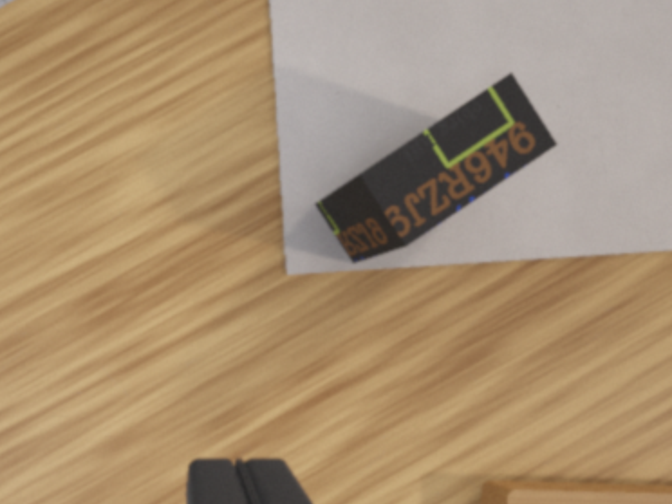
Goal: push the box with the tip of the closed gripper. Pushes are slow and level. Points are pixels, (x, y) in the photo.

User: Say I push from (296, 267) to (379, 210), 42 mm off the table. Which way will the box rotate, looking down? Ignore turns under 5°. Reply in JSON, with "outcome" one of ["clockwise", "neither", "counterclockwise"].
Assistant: {"outcome": "neither"}

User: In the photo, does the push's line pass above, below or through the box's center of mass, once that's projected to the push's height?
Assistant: Through it

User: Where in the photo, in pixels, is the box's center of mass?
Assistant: (425, 177)
